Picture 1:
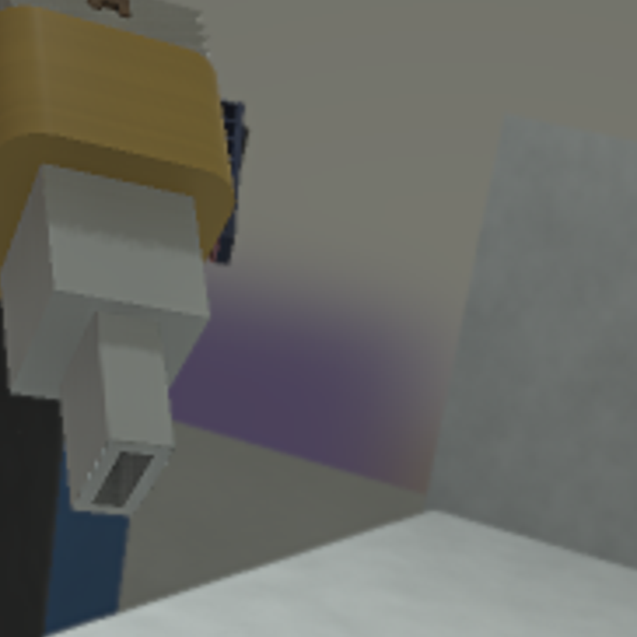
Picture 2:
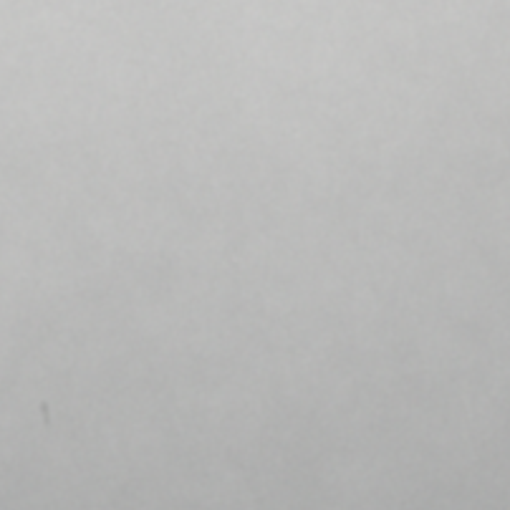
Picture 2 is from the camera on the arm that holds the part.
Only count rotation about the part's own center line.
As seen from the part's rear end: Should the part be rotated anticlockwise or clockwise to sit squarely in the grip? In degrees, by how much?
Clockwise, 2°
